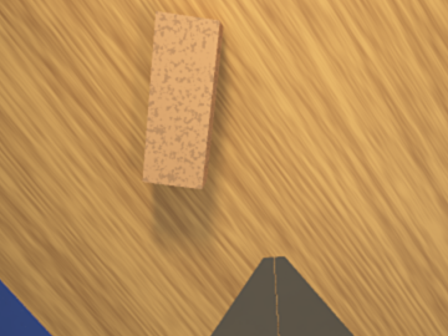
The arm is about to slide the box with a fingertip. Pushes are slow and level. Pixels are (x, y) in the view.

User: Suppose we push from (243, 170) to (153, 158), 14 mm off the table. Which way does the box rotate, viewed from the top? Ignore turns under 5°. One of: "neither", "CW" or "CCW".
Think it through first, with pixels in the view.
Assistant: In the view, it goes mostly left.
The center of mass is at (183, 103).
The push's line passes below the center of mass.
Pushing left, below the center of mass, turns it clockwise.
Answer: CW
